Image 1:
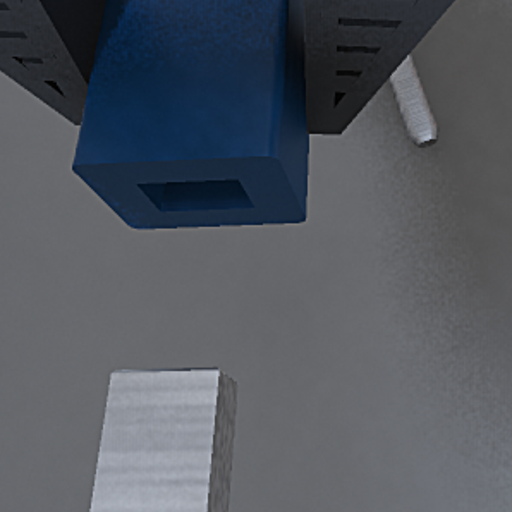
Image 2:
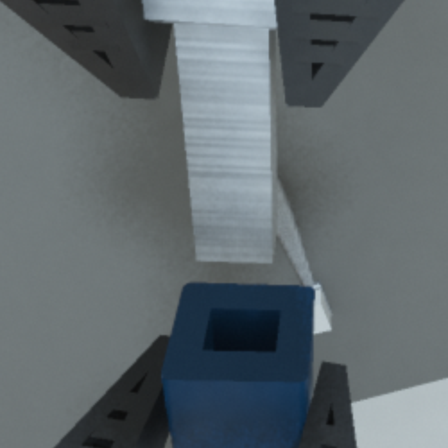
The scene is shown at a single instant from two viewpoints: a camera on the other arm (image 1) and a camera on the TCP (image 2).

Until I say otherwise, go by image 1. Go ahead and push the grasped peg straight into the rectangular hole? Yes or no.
Yes. It's lined up and straight, so guide it straight in.
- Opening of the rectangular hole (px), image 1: (197,196)
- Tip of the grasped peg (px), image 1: (177,375)
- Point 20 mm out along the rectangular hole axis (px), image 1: (178,368)
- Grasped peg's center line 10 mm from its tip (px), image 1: (165,477)
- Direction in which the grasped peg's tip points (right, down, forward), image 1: [-0.01, -0.87, 0.49]
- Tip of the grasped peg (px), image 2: (238,244)
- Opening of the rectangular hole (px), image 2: (242,329)
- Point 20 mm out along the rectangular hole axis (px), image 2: (238,247)
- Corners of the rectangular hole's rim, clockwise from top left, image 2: (210,308), (280,310), (275,352), (202,350)
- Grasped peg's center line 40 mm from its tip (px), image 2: (227,23)
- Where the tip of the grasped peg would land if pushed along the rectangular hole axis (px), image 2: (242,329)
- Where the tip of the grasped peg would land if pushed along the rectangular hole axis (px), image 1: (197,196)
